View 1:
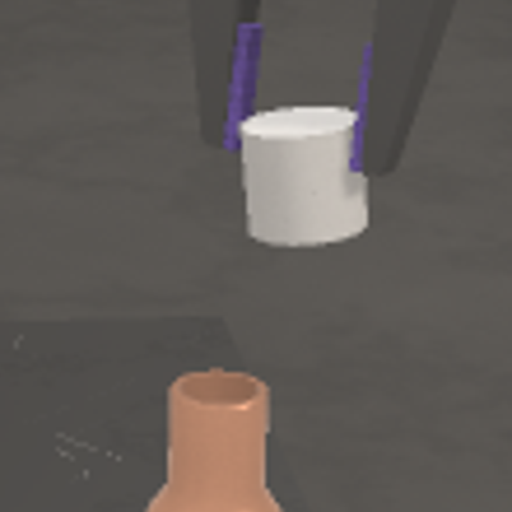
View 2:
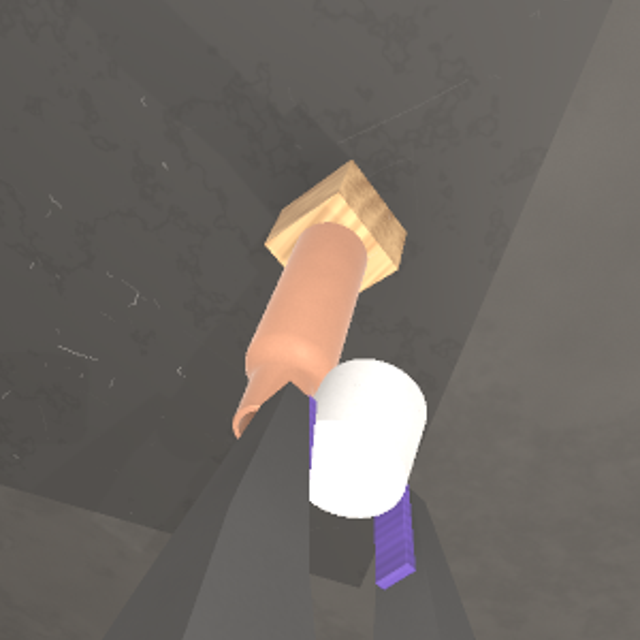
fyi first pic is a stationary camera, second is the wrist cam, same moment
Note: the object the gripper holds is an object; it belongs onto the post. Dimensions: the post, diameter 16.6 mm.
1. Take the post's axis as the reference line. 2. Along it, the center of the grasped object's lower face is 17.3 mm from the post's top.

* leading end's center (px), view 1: [308, 228]
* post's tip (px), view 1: [219, 388]
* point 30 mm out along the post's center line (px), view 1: [225, 221]
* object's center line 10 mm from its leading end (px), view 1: [304, 175]
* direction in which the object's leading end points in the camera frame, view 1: [0.05, 0.95, 0.32]
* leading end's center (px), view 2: [371, 406]
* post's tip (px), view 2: [265, 432]
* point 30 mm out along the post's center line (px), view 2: [230, 527]
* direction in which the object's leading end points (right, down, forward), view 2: [0.29, -0.59, 0.76]
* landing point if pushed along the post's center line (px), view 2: [383, 353]
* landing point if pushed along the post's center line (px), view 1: [304, 318]
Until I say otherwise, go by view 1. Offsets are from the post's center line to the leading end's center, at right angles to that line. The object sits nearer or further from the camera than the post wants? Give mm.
Further, 35.4 mm.
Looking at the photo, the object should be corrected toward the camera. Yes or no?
Yes
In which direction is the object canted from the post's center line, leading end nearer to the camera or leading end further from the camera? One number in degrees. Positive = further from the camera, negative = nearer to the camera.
-3
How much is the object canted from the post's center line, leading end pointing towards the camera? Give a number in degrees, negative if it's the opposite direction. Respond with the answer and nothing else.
+3
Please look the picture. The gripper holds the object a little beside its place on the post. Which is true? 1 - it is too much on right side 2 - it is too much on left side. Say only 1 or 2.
1
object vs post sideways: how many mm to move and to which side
14.4 mm, left
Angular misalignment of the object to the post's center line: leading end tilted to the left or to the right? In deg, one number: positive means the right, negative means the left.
+7
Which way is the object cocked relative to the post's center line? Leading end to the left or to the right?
right
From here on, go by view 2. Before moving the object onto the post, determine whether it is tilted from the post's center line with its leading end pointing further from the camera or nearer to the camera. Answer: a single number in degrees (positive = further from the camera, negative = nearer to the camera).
+4
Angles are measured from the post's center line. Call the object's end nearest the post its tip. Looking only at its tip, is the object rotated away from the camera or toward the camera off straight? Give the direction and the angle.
Away from the camera, 4°
